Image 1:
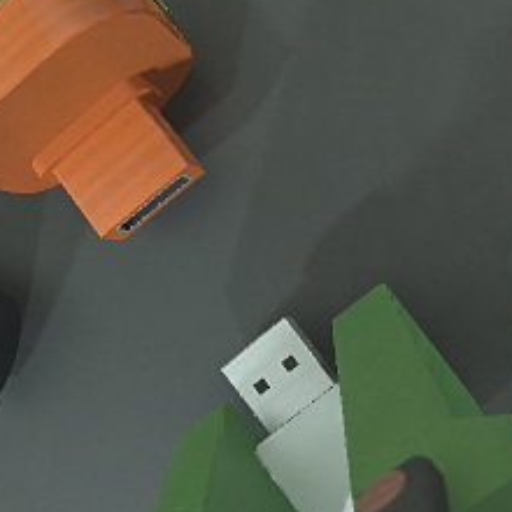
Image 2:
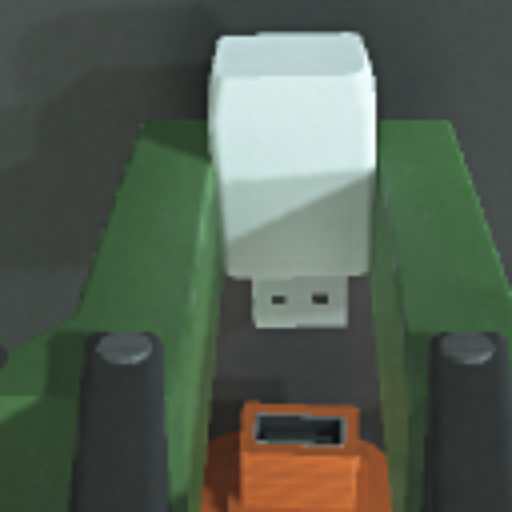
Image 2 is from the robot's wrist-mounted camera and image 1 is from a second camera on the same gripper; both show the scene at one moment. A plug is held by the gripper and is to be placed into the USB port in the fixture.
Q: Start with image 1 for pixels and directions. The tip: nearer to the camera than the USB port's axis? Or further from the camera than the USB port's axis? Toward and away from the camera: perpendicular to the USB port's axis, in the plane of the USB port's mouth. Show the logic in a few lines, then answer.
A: Image 1: tip at (255, 342), USB port at (154, 203)
Image 2: tip at (300, 315), USB port at (299, 429)
Let g be the gap along the axis, d the offset away from image 1's camera, and s the offset to the right in image 1
s ≈ -0.2 mm
In image 1 it looks 24.4 mm out along the axis: 0.97 g + 0.25 d = 24.4
In image 2 it looks 15.1 mm out along the axis: 0.64 g + 0.75 d + 0.18 s = 15.1
Solving: g = 25.6 mm, d = -1.6 mm
So: Nearer
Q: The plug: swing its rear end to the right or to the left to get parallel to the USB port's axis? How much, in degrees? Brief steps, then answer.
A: Tip at (255, 342)
20 mm back along its center line: (340, 453)
If it were straight, that would be at (337, 454)
The difference has a component of 3.4 px to the right
At about 7.0 px/mm, that's 3.4 / 7.0 = 0.5 mm
Its rear end leans asin(0.5 / 20) = 1° that way, so its tip points to the left
So: Left, 1°
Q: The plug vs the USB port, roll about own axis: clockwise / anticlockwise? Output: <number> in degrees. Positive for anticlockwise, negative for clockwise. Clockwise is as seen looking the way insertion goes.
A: 3
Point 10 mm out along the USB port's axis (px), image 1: (193, 256)
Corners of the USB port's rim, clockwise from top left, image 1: (117, 228), (181, 175), (190, 179), (128, 230)
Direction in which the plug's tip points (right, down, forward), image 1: [-0.60, -0.79, 0.11]
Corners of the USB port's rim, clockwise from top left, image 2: (258, 415), (342, 418), (342, 444), (256, 440)
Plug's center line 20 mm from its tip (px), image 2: (296, 208)
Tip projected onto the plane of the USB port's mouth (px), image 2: (298, 437)
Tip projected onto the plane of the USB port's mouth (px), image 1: (151, 202)
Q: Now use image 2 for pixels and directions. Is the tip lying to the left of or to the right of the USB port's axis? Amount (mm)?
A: Left, 0.2 mm
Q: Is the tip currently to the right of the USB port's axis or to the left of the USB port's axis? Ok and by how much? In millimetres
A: Left, 0.2 mm
